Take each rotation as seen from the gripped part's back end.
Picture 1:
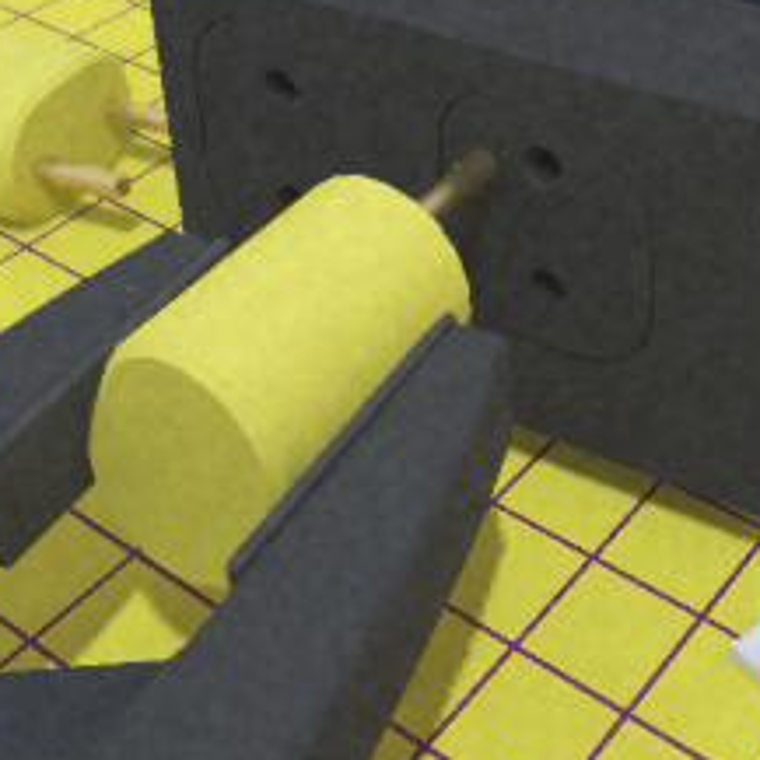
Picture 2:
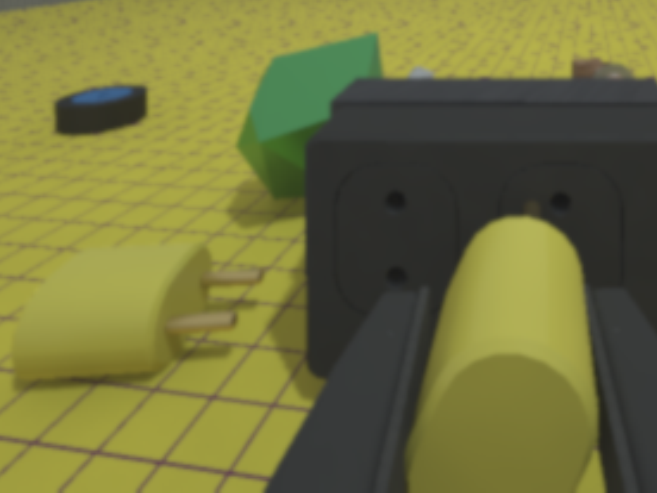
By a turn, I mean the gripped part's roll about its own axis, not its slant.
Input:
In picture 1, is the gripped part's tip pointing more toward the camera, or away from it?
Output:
away

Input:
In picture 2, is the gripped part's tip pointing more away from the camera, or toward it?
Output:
away

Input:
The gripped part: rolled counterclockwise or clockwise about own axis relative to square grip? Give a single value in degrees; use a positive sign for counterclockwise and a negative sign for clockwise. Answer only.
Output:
-25
